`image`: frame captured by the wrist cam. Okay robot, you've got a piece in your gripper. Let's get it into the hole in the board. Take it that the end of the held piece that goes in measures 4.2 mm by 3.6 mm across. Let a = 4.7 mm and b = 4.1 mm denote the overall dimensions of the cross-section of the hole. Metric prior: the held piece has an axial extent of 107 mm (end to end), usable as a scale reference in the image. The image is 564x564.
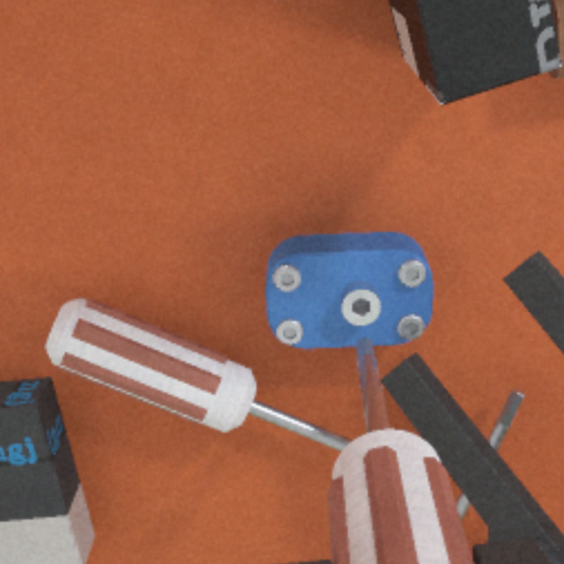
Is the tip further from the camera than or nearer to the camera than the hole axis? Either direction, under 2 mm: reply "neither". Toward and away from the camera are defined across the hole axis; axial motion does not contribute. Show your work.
Tip at (363, 345), hole at (361, 307)
Gap along the axis ≈ 18.2 mm
Pushed straight in, it lands at (358, 313)
Its miss has a component of 5.1 px further from the camera
Scale that way ≈ 3.91 px/mm
Offset = 5.1 / 3.91 = 1.3 mm
Final answer: neither

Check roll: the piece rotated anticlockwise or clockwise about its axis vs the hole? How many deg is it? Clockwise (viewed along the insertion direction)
Can't tell exactly from this view: somewhere between 3° clockwise and 29° anticlockwise. A closer look or another angle would help.

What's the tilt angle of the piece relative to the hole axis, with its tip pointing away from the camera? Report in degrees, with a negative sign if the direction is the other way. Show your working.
If it were straight, the piece would be seen about 25° from end-on
It's seen about 22° from end-on
Its back end leans 25 - 22 = 3° nearer to the camera, so its tip points further from the camera
Final answer: +3

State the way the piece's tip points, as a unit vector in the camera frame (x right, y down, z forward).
[-0.03, -0.45, 0.89]

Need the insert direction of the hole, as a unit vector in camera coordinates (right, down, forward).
[-0.03, -0.48, 0.87]

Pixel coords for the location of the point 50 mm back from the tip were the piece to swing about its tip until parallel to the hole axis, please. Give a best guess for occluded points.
(383, 467)
